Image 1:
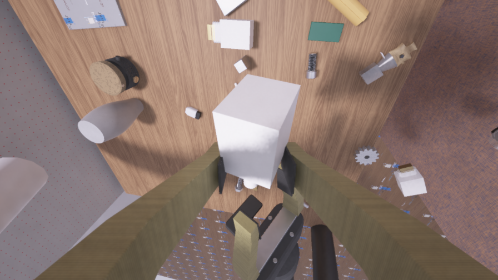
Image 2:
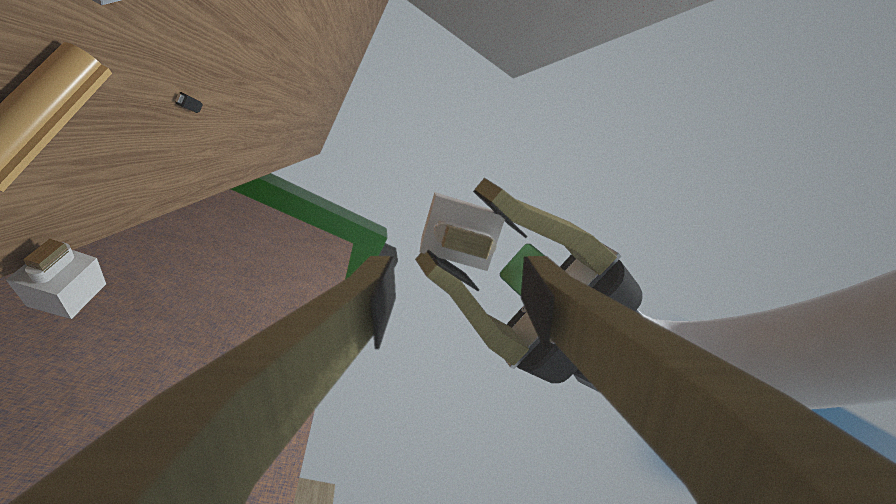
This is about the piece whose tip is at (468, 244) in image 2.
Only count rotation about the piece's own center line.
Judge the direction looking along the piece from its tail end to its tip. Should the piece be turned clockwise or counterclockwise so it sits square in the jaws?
Counterclockwise

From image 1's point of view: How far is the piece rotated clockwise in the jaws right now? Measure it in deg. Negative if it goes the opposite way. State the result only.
24
